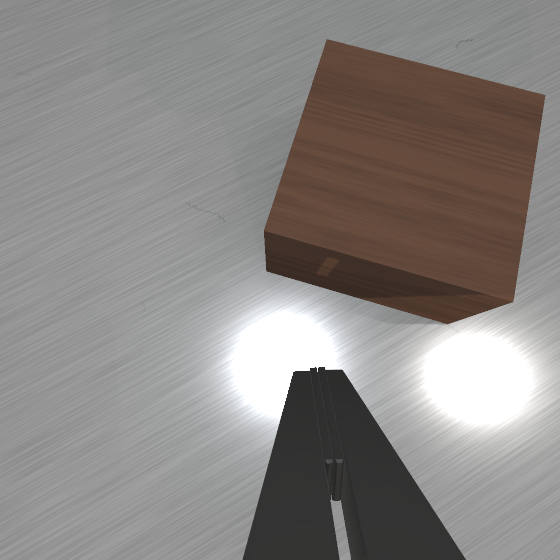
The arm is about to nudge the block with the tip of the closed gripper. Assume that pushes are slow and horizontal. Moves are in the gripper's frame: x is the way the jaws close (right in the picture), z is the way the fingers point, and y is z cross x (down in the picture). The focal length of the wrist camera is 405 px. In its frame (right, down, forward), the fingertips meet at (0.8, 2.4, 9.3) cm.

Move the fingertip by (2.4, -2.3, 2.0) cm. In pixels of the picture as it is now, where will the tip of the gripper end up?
(404, 255)

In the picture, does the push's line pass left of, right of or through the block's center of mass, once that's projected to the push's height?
Right of it

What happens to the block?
It slides, and turns counterclockwise by about 20° (seen from above).
